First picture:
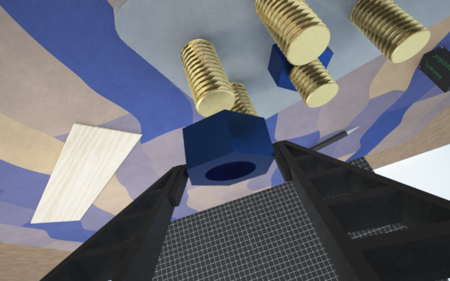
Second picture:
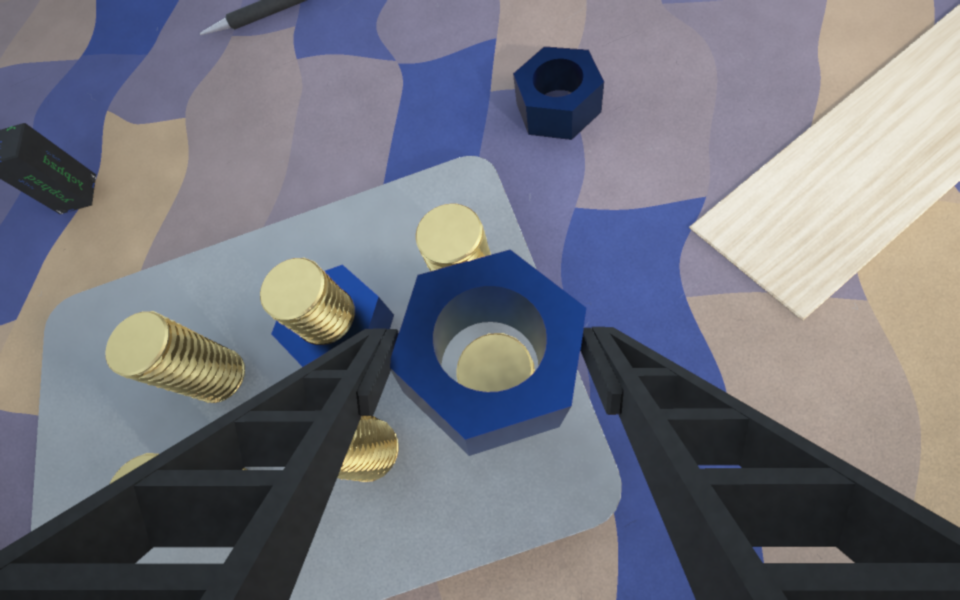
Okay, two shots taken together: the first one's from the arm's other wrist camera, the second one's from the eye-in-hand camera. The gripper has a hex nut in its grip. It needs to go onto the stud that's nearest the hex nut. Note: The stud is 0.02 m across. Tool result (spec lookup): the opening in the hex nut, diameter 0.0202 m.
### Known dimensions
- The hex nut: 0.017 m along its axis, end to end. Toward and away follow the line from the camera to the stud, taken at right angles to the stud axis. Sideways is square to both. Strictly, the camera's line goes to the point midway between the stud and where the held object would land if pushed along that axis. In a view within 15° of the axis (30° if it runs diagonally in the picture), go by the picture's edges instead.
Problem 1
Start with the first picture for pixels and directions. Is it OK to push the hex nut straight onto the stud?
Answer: Not yet. Swing the hex nut's rear end 7 degrees to the right and 3 degrees toward the viewer, pivoting on its leading end. Shift the hex nut 1.6 mm to the right and 4.6 mm away from the viewer. Then guide it straight on.
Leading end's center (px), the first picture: (223, 134)
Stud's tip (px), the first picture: (216, 105)
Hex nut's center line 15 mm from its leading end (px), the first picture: (229, 167)
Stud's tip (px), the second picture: (494, 369)
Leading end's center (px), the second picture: (489, 366)
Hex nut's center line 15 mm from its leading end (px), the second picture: (489, 340)
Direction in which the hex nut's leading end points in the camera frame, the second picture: [0.02, 0.44, 0.90]
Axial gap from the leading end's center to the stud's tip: 19.4 mm
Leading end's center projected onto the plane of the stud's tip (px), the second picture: (500, 387)
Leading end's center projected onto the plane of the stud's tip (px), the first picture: (211, 100)
